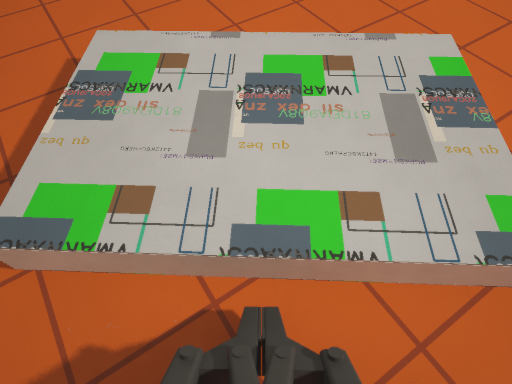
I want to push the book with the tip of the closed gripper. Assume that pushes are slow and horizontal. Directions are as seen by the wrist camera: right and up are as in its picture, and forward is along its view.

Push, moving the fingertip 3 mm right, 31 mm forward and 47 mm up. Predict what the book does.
It slides along with almost no turn.

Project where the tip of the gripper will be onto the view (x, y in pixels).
(266, 195)

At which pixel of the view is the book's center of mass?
(267, 133)

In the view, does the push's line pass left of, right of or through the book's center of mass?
Through it

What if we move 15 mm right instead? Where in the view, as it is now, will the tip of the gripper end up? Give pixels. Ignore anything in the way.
(302, 324)

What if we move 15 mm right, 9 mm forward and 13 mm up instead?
(299, 281)

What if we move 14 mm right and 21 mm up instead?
(298, 266)

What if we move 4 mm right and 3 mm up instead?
(271, 315)
